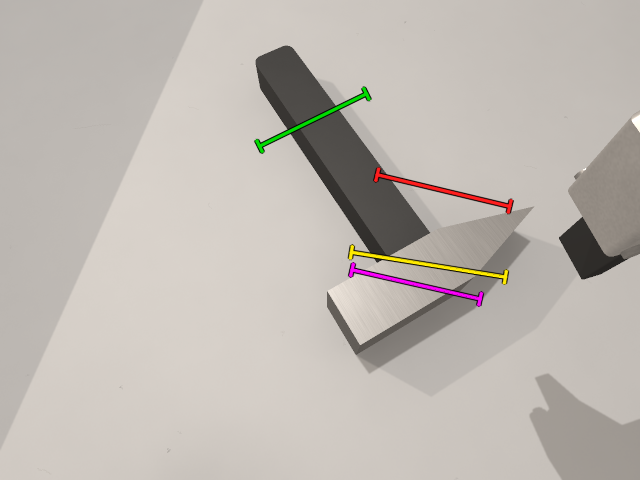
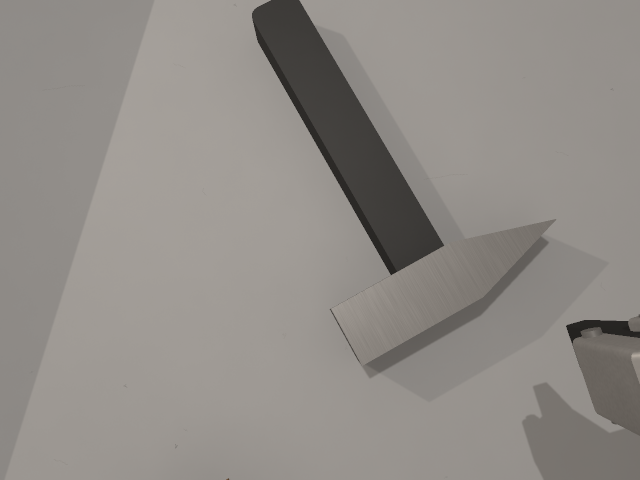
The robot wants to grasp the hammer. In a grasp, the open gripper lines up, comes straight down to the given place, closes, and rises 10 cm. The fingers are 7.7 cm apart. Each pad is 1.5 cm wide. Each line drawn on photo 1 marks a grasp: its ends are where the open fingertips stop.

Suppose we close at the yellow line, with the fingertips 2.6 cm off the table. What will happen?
It slips out of the fingers as they lift.
